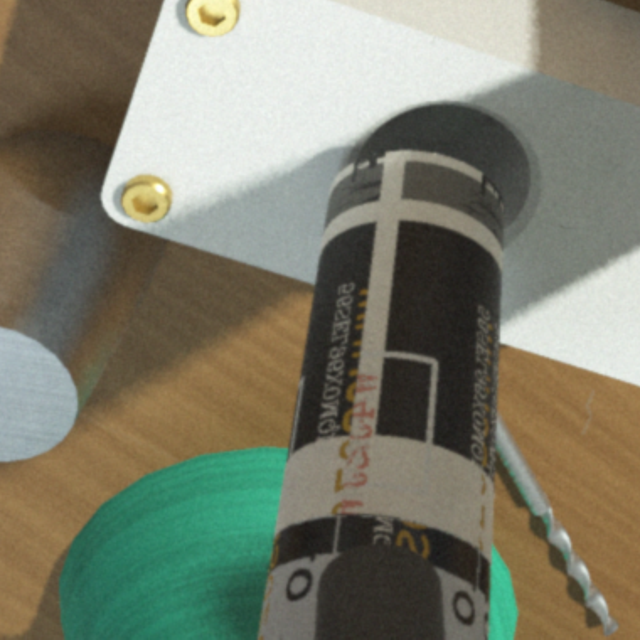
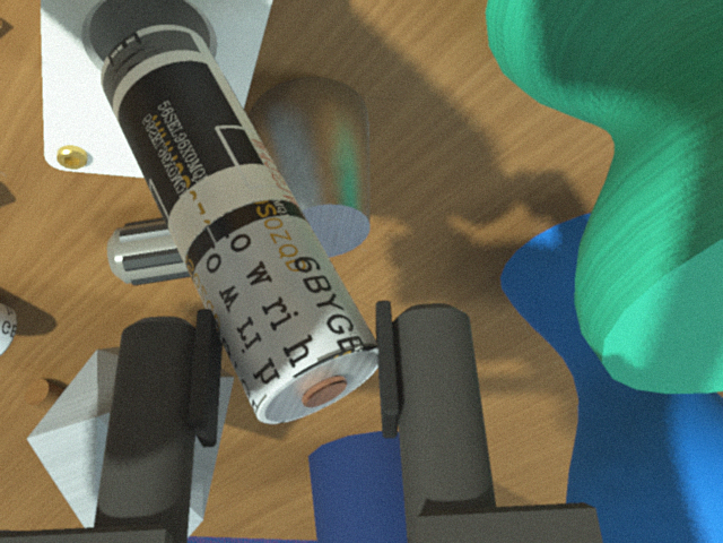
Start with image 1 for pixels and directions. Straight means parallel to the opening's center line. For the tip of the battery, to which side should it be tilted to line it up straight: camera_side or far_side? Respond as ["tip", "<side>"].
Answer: ["tip", "far_side"]
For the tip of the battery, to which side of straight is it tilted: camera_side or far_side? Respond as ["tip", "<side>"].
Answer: ["tip", "camera_side"]
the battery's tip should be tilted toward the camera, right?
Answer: no
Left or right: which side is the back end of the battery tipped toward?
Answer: Left
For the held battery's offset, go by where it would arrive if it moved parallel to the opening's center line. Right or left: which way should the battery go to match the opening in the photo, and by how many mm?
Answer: Right, 3.2 mm
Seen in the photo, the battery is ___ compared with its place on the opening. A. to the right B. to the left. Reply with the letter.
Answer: B
